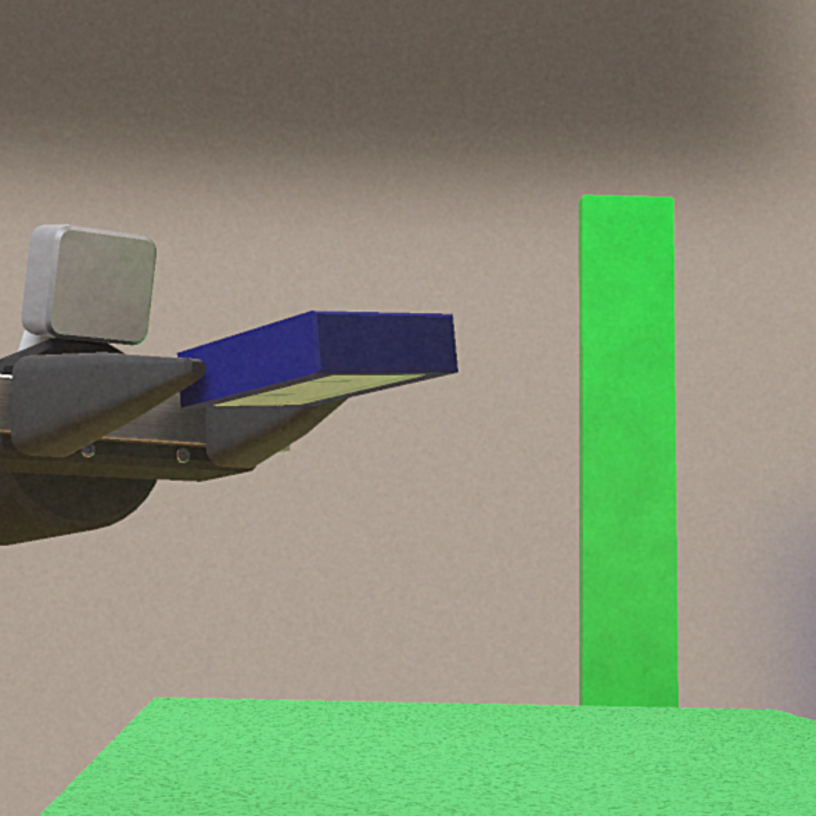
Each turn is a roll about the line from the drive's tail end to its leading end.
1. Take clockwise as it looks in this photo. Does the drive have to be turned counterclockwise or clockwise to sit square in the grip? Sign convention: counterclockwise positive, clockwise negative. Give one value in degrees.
-5
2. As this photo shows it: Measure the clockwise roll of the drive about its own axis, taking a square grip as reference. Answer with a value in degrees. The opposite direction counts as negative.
-5
